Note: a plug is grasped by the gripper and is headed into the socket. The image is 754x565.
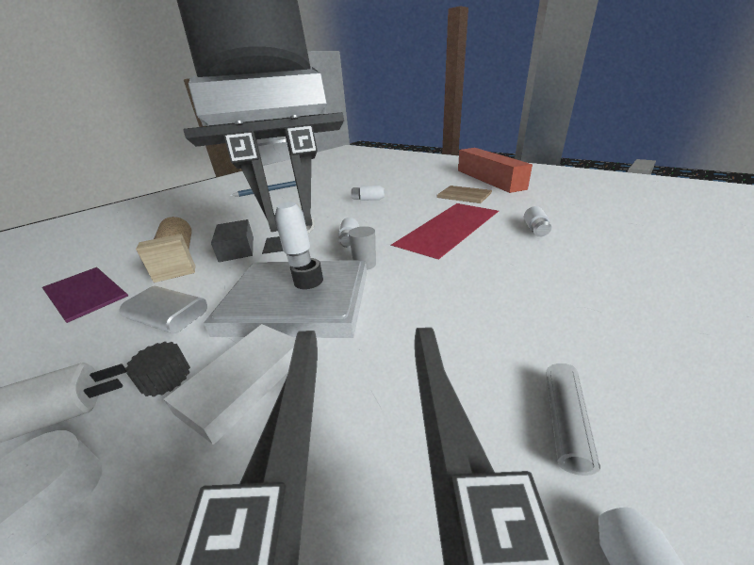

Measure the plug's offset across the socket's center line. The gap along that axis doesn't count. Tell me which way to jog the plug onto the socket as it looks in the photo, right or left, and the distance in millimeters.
Right, 3.2 millimeters

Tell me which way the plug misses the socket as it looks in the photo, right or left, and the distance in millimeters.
Left, 3.2 millimeters

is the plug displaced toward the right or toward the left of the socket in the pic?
toward the left
